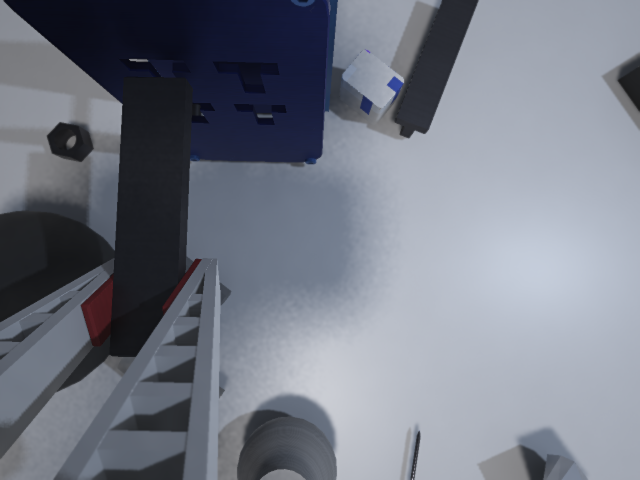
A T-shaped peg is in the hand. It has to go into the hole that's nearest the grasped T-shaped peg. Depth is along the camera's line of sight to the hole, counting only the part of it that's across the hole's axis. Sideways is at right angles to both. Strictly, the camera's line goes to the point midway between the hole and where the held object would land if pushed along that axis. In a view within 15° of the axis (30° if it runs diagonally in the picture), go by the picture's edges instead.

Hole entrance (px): [164, 76]
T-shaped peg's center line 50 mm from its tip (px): [159, 269]
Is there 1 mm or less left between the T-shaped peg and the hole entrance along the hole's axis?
No
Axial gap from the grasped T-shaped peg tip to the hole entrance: 4.1 mm
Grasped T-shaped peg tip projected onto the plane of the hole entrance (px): [168, 76]
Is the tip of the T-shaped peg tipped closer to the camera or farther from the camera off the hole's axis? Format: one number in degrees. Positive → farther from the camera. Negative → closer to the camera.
0
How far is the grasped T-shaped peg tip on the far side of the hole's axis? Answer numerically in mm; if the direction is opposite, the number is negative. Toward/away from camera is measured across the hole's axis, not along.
-0.5
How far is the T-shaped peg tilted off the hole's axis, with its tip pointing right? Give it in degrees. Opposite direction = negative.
-1
